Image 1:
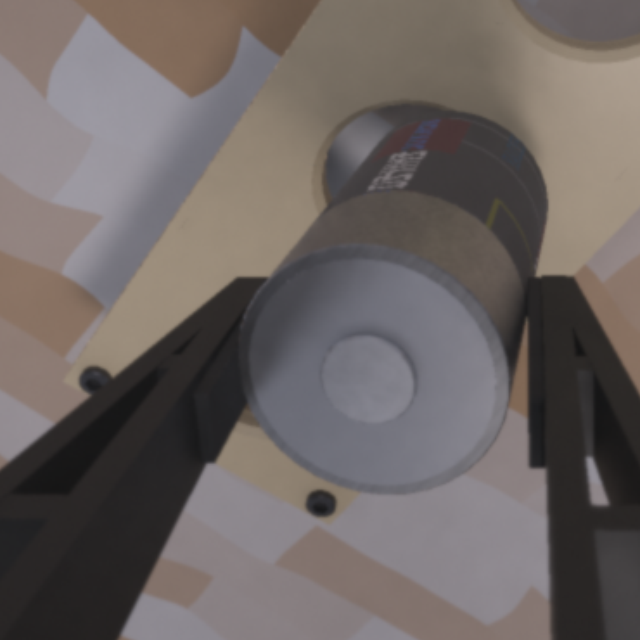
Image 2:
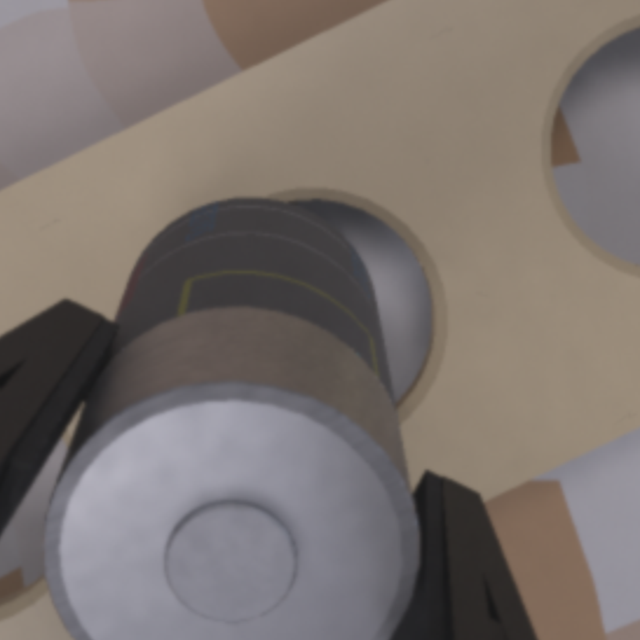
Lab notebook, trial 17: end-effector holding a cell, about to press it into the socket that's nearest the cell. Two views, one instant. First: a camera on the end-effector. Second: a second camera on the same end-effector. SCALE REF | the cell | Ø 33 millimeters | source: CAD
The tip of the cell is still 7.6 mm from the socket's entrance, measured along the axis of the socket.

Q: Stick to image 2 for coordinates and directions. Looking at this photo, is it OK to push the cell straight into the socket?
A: No. Swing the cell's back end 13° toward the top of the picture, pivoting on its tip. Move the cell 8.1 mm to the right and 1.6 mm toward the bottom of the picture. Then guide it straight in.
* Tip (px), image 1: [452, 202]
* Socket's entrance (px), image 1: [411, 191]
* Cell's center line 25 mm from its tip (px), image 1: [426, 258]
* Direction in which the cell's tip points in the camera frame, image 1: [0.18, -0.31, 0.94]
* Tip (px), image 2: [250, 319]
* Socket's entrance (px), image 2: [312, 323]
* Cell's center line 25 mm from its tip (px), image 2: [244, 395]
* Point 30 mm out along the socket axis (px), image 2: [318, 358]
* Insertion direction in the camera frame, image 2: [-0.01, -0.08, 1.00]
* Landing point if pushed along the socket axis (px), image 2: [251, 312]
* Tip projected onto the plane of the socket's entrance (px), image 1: [455, 180]
